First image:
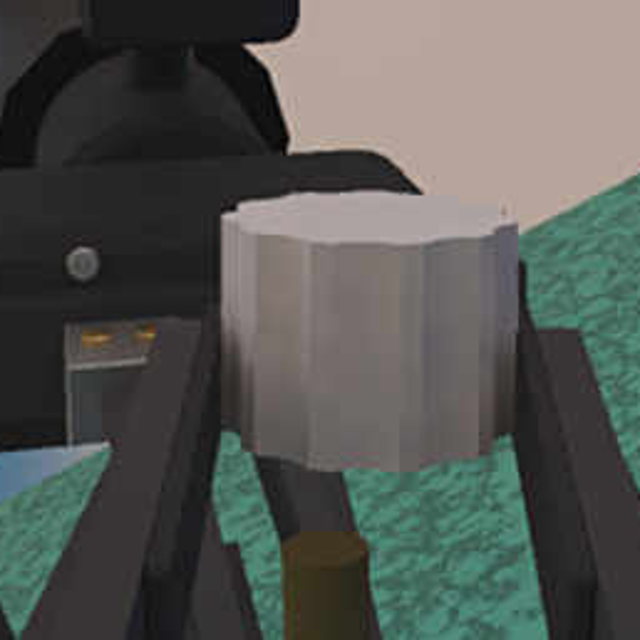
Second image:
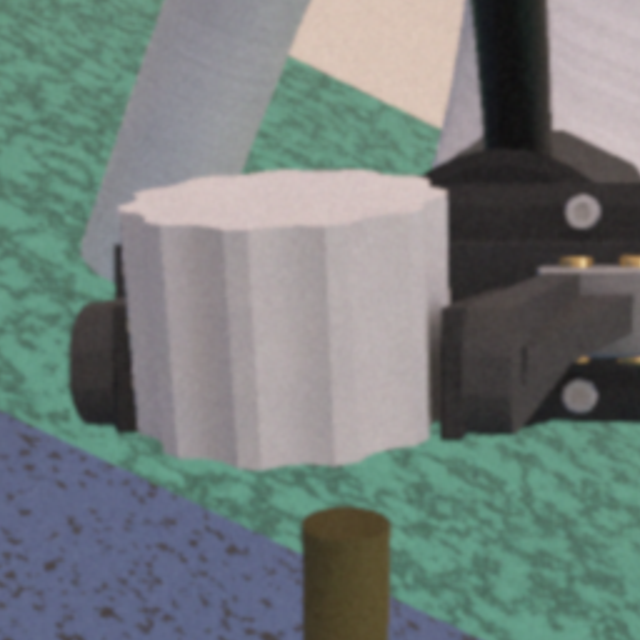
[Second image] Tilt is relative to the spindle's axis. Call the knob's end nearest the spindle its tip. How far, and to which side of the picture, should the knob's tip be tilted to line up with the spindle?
2° to the left

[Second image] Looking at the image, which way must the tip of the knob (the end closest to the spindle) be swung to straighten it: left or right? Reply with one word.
left

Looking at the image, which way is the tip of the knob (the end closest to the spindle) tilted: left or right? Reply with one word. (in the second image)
right

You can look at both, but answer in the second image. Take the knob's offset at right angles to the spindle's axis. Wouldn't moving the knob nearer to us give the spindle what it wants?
No

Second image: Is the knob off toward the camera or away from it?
toward

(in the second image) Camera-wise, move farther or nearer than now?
Farther

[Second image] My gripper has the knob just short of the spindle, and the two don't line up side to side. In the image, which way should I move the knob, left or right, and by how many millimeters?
Right, 4 mm
